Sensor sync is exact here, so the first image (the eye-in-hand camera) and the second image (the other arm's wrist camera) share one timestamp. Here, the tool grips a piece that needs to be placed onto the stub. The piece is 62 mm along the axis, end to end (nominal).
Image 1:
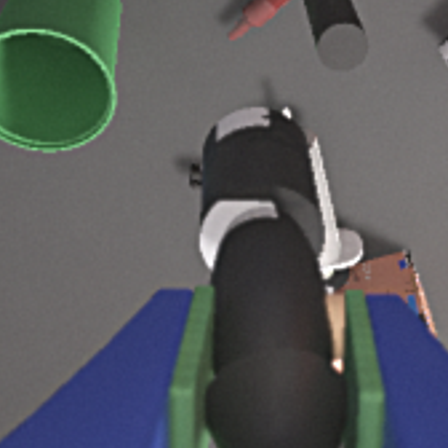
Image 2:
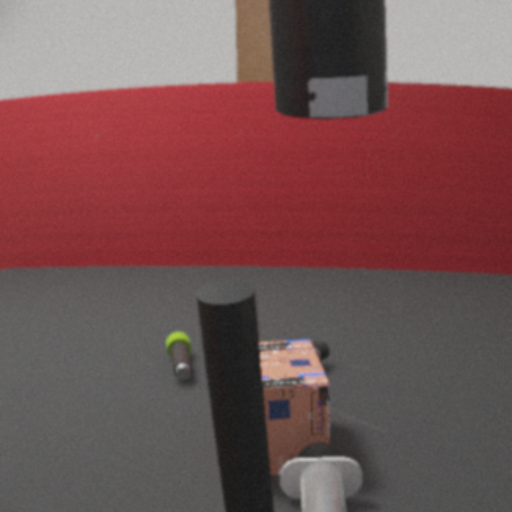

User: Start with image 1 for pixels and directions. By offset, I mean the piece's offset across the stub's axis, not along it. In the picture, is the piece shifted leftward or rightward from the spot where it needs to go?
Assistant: It's shifted leftward.

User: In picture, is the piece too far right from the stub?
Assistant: No

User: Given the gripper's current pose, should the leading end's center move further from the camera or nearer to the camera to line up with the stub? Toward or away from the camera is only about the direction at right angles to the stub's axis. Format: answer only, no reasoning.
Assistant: nearer
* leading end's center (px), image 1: (256, 154)
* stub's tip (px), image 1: (343, 47)
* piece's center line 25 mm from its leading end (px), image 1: (264, 260)
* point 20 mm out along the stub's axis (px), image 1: (360, 99)
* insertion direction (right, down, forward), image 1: [-0.07, -0.44, 0.89]
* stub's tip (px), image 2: (225, 291)
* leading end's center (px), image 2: (331, 108)
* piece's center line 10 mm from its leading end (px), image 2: (328, 38)
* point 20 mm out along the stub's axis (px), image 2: (212, 164)
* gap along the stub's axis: 27 mm
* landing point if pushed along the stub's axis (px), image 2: (337, 280)
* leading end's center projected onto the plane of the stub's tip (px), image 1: (249, 76)
